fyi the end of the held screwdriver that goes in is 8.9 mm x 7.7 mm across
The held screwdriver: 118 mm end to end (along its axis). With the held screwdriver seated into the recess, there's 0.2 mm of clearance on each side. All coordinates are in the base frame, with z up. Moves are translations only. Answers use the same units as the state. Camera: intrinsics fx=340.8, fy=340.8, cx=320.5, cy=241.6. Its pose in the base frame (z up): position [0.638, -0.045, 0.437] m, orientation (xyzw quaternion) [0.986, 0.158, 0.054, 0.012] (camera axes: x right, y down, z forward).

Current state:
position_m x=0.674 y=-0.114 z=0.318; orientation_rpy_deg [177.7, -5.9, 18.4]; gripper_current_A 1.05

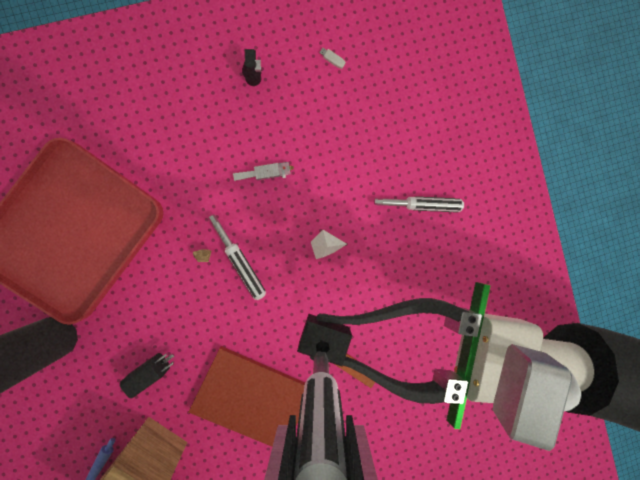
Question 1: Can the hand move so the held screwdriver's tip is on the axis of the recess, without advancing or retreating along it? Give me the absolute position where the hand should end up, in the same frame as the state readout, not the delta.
x=0.674 y=-0.111 z=0.318

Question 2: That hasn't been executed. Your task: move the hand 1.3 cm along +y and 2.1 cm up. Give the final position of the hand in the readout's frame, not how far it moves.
x=0.674 y=-0.101 z=0.339
